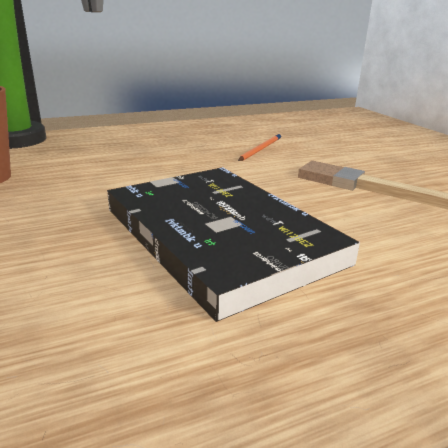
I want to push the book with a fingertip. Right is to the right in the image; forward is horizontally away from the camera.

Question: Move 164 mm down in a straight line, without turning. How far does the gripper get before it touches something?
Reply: All the way
